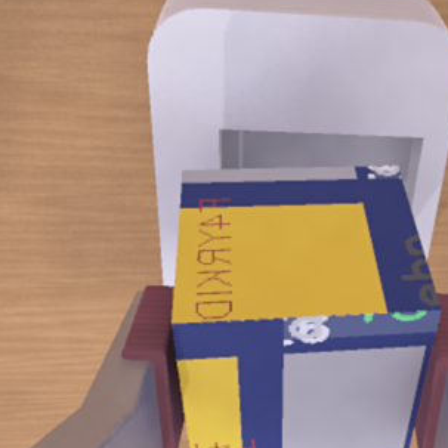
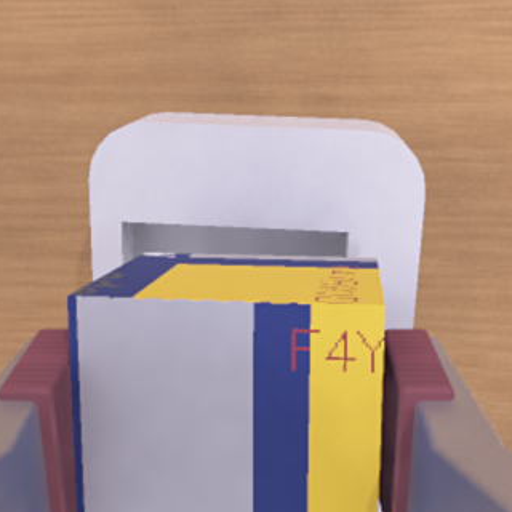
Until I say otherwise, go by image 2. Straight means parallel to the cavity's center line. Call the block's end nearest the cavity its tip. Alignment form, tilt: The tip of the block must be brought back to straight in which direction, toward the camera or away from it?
The tip must be brought back 6° toward the camera.

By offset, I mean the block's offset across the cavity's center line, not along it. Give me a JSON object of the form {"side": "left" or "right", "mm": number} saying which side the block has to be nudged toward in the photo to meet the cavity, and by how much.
{"side": "left", "mm": 6.2}

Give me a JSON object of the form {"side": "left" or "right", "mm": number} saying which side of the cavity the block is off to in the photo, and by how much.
{"side": "right", "mm": 6.2}

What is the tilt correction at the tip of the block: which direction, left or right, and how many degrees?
Left, 4°

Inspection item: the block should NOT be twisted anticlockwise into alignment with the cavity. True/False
True

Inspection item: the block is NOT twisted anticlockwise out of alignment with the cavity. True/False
False

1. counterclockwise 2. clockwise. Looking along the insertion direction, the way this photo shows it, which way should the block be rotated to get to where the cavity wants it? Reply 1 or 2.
2
